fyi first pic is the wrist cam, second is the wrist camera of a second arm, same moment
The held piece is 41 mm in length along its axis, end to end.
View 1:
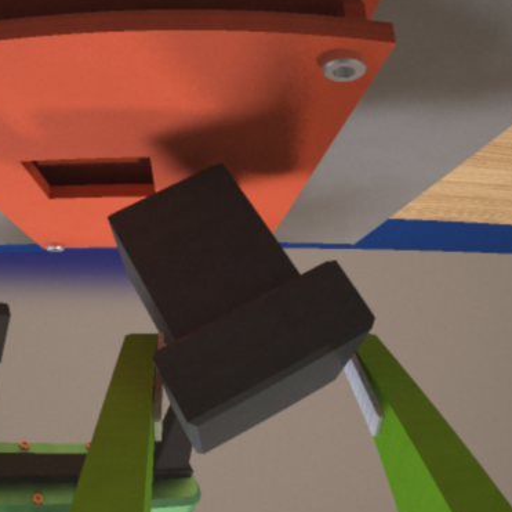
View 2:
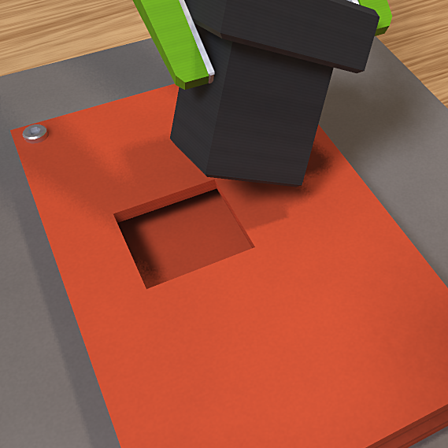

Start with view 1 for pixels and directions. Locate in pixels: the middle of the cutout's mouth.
[93, 179]

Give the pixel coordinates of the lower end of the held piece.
[169, 219]

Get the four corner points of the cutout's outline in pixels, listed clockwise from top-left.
[19, 161], [150, 156], [156, 196], [49, 199]

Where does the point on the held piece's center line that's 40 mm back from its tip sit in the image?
[276, 395]

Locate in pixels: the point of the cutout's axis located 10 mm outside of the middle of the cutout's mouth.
[92, 226]

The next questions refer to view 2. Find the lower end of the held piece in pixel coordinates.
[234, 165]

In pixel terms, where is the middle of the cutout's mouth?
[183, 230]

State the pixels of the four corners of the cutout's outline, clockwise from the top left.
[113, 213], [214, 179], [255, 247], [146, 289]

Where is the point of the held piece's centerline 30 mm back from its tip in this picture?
[264, 30]

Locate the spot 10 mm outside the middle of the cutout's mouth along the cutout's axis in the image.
[173, 199]

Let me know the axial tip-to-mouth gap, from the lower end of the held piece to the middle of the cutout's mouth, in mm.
9.9 mm

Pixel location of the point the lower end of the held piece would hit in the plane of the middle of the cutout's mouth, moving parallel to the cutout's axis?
[240, 195]

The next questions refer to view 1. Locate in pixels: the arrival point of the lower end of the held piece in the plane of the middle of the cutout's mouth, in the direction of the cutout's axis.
[169, 171]

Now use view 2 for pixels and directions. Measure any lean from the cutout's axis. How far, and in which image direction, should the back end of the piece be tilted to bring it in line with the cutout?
24° to the left

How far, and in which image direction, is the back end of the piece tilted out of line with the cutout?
24° to the right

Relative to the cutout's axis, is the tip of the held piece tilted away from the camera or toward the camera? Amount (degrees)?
toward, 23°

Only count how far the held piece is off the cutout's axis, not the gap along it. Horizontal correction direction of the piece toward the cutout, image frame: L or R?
L

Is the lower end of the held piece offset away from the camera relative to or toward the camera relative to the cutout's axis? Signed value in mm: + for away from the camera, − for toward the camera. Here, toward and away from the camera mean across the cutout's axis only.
7.2

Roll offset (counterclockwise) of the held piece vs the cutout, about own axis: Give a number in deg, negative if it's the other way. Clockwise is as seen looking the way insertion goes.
0

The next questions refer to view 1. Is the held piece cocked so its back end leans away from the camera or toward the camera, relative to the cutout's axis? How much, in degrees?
toward, 21°

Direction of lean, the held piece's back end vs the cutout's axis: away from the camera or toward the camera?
toward
